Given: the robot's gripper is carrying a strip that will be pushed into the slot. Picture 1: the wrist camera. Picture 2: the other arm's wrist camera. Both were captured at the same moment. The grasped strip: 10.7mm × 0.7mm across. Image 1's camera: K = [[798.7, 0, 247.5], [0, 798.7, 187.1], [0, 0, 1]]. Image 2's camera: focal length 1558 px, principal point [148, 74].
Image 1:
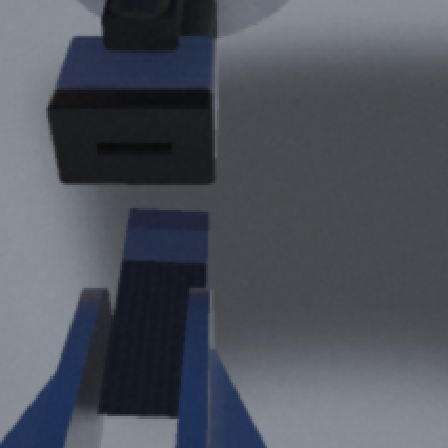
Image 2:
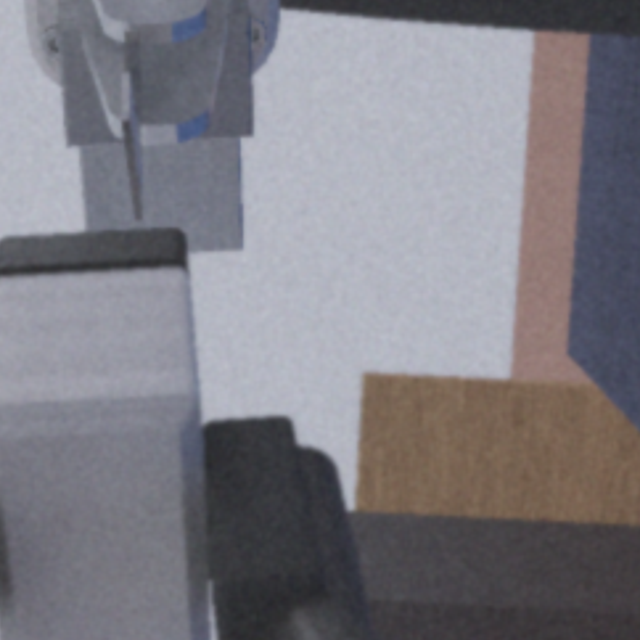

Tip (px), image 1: [169, 212]
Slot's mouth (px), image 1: [133, 148]
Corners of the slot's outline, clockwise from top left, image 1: [95, 143], [170, 143], [171, 152], [96, 152]
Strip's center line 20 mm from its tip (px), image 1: [158, 322]
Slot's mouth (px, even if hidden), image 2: [100, 360]
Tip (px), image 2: [132, 170]
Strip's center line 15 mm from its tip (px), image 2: [132, 99]
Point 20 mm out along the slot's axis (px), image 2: [101, 237]
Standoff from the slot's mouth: 19.3 mm
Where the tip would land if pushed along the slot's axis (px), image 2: [134, 283]
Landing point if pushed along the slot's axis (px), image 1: [178, 131]

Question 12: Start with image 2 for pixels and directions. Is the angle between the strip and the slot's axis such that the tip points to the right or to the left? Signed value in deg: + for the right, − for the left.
-1

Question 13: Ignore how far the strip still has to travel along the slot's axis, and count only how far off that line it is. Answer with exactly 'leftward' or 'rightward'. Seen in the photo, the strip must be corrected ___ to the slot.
leftward

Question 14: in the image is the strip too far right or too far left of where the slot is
too far right

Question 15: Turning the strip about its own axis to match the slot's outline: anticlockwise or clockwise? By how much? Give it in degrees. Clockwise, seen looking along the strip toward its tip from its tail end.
Anticlockwise, 4°

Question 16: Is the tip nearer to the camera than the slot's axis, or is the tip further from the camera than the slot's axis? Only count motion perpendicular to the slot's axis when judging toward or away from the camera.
Nearer

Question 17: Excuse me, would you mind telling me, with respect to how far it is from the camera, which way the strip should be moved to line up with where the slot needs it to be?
Farther from the camera

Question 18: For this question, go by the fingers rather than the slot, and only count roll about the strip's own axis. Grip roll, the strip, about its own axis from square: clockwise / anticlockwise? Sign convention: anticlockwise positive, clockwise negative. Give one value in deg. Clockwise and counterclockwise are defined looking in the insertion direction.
-4
